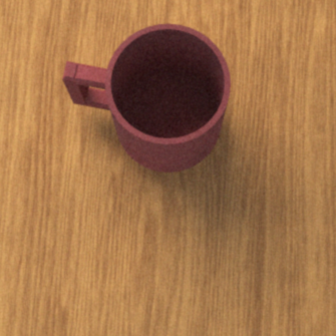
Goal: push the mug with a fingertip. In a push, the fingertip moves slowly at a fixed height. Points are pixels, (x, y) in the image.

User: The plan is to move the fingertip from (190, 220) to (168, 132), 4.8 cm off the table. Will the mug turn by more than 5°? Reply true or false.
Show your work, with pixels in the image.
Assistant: In the image, it goes mostly up.
The center of mass is at (158, 104). Projected to the push's height, it's at (158, 99).
The push's line passes through the center of mass.
Pushing up, through the center of mass, slides it with almost no turn.
Answer: false
